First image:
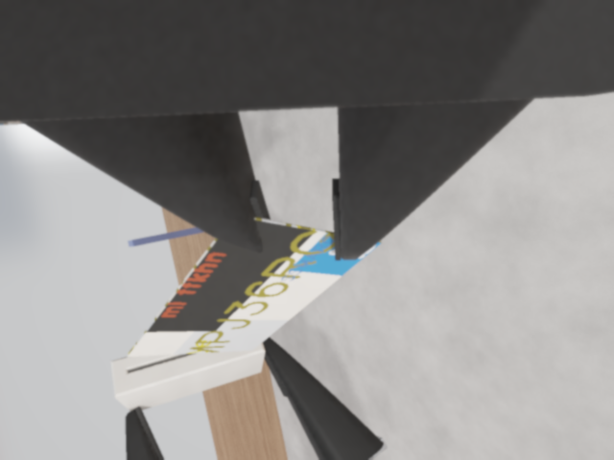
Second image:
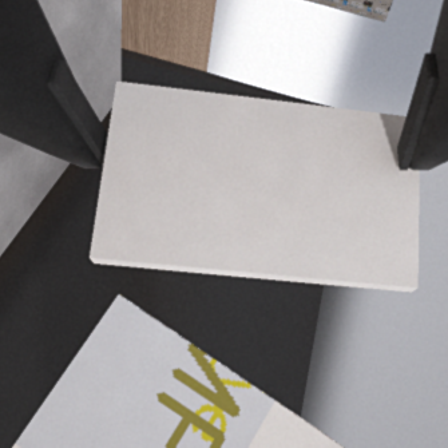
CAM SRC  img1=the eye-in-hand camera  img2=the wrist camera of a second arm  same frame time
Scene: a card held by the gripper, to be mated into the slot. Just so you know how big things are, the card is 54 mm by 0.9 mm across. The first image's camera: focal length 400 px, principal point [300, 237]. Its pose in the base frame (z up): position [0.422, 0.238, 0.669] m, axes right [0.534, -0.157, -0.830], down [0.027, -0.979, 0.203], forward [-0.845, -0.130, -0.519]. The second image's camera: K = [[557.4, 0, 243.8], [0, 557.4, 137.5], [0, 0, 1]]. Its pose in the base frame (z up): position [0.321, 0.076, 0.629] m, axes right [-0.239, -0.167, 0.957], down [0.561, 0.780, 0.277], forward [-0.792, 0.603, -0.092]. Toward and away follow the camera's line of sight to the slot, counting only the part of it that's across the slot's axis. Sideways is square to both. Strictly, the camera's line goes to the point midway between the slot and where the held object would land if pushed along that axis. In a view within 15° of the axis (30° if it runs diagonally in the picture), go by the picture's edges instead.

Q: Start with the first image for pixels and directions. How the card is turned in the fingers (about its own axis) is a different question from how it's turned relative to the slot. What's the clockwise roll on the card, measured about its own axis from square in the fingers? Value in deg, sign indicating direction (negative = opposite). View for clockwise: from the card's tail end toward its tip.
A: -24

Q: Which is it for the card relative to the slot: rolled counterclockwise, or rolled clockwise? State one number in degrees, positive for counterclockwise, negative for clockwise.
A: -4

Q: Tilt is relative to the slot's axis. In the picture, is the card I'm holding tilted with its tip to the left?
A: Yes

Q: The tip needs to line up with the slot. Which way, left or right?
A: left

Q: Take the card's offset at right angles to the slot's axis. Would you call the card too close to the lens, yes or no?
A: Yes

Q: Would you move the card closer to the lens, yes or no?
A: No
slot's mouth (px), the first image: [190, 352]
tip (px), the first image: [195, 352]
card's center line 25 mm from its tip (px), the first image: [222, 325]
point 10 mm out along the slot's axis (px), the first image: [188, 345]
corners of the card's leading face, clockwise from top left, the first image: [130, 354], [249, 348], [249, 350], [131, 356]
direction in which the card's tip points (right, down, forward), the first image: [-0.56, 0.57, 0.59]
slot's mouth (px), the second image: [249, 277]
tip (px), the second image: [233, 372]
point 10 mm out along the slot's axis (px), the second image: [245, 326]
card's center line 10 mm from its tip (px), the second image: [204, 420]
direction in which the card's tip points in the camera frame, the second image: [0.54, -0.80, 0.27]
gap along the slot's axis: 18.1 mm
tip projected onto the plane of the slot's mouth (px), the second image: [242, 276]
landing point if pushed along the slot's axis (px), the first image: [199, 364]
